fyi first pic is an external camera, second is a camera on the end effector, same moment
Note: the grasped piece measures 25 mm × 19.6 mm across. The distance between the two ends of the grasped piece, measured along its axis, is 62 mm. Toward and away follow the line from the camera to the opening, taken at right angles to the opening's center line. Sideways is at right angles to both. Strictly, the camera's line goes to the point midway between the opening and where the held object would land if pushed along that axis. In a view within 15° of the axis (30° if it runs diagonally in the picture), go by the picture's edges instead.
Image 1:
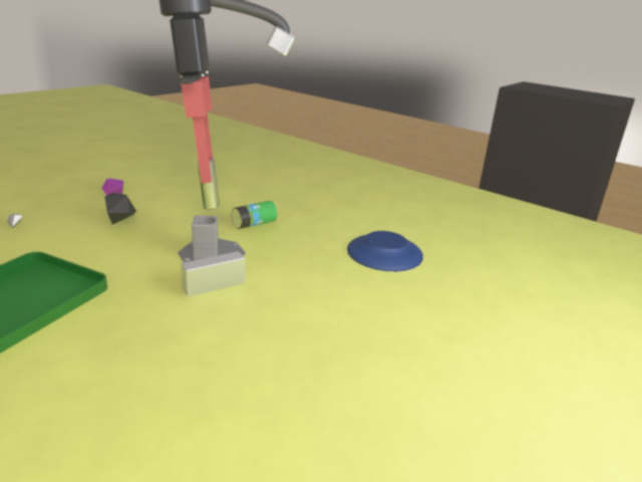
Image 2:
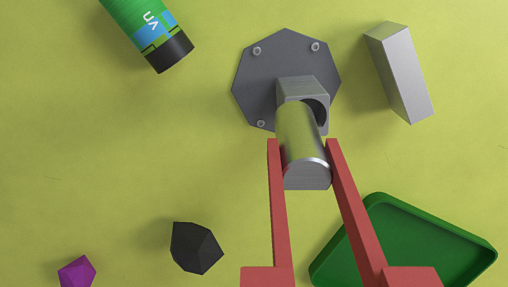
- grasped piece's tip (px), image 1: (210, 206)
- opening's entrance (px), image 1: (204, 220)
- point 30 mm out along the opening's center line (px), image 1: (204, 198)
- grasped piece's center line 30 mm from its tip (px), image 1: (207, 184)
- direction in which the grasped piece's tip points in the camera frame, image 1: [0.05, 0.92, 0.38]
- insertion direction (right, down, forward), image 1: [-0.06, 0.90, 0.42]
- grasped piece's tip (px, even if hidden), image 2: (293, 117)
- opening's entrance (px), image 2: (307, 117)
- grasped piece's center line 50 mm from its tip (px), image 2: (303, 165)
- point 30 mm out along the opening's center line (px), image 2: (316, 136)
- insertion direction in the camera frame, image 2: [-0.05, -0.45, 0.89]
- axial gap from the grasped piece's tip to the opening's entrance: 15 mm
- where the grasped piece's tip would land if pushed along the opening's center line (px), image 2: (290, 109)
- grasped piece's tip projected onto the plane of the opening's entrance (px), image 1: (210, 216)

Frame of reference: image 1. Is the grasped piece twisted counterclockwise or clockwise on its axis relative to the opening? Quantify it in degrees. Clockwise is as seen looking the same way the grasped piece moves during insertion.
clockwise, 3.4 deg

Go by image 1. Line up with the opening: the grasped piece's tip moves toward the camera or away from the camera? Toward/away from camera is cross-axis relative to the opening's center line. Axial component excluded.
toward

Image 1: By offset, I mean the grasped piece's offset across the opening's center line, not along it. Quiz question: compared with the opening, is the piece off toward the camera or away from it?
Away from it

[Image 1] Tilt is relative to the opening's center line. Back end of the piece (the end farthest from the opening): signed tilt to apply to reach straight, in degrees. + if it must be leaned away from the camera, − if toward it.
-3.9°

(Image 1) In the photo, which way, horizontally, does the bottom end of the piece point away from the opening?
Right

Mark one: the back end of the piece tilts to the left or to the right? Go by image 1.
left

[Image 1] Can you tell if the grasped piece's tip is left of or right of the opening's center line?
right

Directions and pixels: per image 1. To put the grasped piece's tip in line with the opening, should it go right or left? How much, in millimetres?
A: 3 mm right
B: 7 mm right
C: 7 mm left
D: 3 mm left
C

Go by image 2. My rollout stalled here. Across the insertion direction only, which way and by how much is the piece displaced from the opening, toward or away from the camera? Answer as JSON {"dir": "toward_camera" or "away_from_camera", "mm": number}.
{"dir": "toward_camera", "mm": 10}

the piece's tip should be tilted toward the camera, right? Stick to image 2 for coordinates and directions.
no

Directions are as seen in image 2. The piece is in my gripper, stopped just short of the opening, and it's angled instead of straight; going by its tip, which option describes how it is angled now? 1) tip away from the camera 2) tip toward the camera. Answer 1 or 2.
2
